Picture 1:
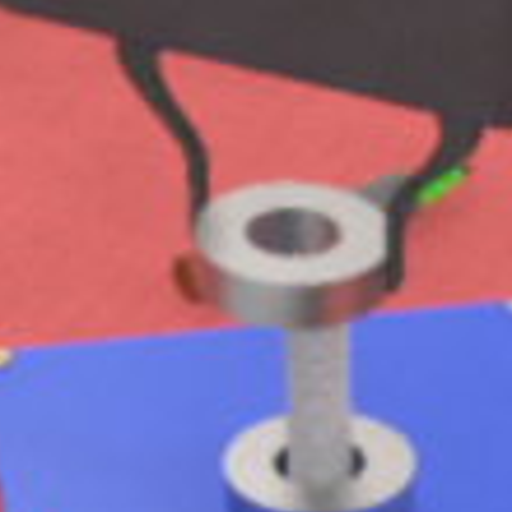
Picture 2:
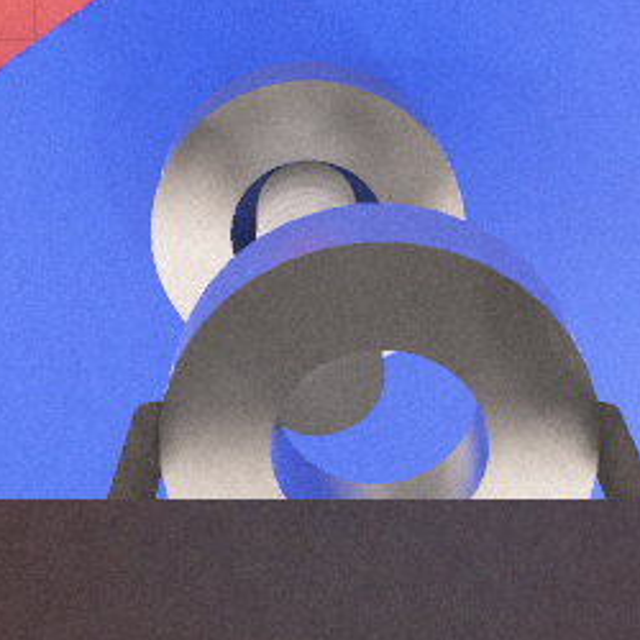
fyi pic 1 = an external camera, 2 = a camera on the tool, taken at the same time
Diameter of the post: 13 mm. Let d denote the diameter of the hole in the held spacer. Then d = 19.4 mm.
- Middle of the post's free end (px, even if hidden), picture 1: (315, 293)
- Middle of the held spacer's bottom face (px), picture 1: (292, 279)
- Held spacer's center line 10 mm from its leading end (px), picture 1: (293, 236)
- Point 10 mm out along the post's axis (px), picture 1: (314, 249)
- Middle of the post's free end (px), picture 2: (318, 376)
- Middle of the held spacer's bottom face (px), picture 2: (376, 395)
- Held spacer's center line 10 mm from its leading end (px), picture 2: (379, 445)
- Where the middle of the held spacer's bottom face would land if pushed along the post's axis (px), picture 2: (375, 391)
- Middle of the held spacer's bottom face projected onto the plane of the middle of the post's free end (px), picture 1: (293, 283)
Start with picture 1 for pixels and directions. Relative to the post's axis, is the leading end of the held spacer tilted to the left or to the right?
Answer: Left
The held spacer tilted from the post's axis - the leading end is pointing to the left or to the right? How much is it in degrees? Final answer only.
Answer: 2° left
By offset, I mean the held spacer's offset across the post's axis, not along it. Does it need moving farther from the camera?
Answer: No.
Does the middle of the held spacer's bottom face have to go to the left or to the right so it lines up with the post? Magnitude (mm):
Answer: 4.3 mm right
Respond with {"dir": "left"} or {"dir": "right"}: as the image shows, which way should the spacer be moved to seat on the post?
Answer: {"dir": "right"}
